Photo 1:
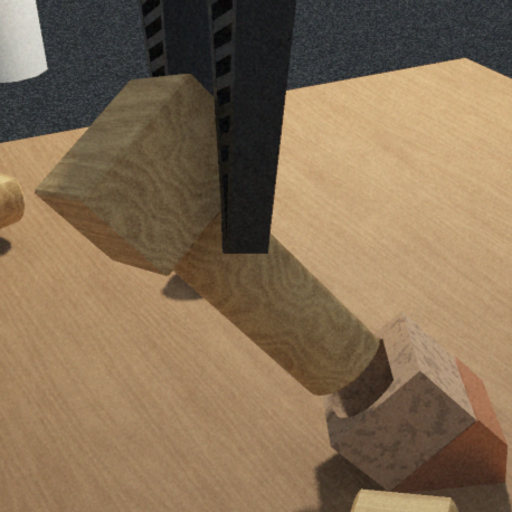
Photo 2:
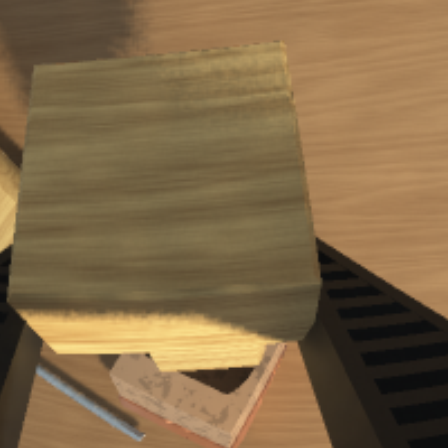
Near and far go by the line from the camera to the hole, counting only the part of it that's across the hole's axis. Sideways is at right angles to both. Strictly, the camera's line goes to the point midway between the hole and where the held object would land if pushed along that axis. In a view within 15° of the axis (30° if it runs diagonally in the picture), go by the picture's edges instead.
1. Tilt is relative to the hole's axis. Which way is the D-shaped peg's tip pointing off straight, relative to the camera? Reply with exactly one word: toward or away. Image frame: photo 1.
away

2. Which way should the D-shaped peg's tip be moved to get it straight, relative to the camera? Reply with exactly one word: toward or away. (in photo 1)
toward

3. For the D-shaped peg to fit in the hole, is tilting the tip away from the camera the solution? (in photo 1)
No

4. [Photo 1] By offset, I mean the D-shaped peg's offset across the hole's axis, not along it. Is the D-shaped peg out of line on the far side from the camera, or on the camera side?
On the far side from the camera, 2.3 mm.

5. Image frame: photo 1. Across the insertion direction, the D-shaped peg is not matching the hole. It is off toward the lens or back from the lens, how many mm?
Back from the lens, 2.3 mm.

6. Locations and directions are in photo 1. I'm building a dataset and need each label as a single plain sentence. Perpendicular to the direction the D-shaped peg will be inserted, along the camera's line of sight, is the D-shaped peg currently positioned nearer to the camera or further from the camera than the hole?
It is positioned further from the camera.

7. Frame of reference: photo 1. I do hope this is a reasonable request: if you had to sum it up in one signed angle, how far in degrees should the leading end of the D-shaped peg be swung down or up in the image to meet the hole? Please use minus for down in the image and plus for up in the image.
+3°

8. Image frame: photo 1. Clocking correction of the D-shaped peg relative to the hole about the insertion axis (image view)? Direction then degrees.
CW 30 deg

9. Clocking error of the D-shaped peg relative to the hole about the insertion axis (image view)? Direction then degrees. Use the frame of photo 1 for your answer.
CCW 30 deg

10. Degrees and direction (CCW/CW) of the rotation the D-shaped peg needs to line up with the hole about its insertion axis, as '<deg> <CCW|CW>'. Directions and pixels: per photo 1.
30 CW
